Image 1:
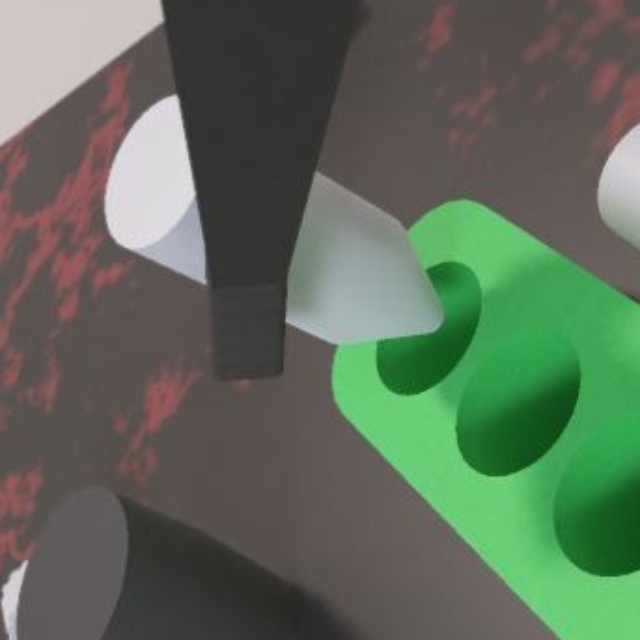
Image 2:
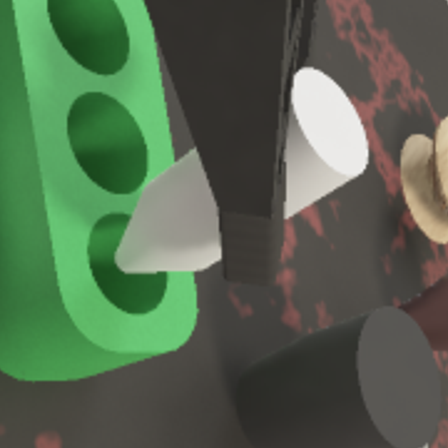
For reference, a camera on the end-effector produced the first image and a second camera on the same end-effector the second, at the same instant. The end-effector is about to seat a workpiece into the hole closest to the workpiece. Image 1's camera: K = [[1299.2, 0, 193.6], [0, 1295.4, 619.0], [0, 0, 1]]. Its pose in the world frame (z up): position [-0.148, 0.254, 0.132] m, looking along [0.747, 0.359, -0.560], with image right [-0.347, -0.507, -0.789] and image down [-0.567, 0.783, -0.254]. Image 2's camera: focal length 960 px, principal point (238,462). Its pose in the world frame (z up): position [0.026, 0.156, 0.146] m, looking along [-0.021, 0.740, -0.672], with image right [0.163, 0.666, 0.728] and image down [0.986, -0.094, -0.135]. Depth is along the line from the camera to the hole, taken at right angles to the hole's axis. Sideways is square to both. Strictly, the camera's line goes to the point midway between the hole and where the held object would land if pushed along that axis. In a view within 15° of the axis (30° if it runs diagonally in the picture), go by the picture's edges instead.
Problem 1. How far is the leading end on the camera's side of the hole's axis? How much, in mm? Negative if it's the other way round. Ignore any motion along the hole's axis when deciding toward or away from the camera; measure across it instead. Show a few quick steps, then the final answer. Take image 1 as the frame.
Image 1: leading end at (431,317), hole at (426,328)
Image 2: leading end at (124,261), hole at (129,263)
Let g be the gap along the axis, d the offset away from image 1's camera, and s the offset downward in image 1
s ≈ -1.4 mm
In image 1 it looks 0.2 mm out along the axis: 0.79 g + 0.62 d = 0.2
In image 2 it looks -0.6 mm across the axis (down is positive): 0.97 d + 0.23 s = -0.6
Solving: g = 0.5 mm, d = -0.3 mm
Answer: +0.3
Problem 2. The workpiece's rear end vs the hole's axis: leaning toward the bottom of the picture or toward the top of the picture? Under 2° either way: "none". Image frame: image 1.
none
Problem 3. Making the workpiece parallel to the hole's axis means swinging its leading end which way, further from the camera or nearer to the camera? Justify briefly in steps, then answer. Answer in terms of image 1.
Leading end at (431,317)
30 mm back along its center line: (266,231)
If it were straight, that would be at (249,216)
The difference has a component of 19.5 px nearer to the camera
At about 4.45 px/mm, that's 19.5 / 4.45 = 4.4 mm
Its rear end leans asin(4.4 / 30) = 8° that way, so its leading end points further from the camera
Answer: nearer
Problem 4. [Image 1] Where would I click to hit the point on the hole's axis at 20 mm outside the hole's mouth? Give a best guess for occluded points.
(310,264)
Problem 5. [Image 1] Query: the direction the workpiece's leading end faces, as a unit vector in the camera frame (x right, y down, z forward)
[0.73, 0.17, 0.66]
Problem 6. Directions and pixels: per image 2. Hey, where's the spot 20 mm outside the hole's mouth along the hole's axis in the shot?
(211,229)
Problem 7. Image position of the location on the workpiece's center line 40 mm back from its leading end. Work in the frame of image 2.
(296,145)
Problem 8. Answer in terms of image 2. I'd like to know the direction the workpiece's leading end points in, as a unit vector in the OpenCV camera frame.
[-0.70, 0.28, 0.66]
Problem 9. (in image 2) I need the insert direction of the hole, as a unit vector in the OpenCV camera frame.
[-0.73, 0.13, 0.67]
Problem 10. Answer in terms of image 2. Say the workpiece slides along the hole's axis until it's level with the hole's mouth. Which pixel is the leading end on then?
(122,262)
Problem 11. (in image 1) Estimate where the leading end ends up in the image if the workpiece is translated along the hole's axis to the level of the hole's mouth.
(433,319)
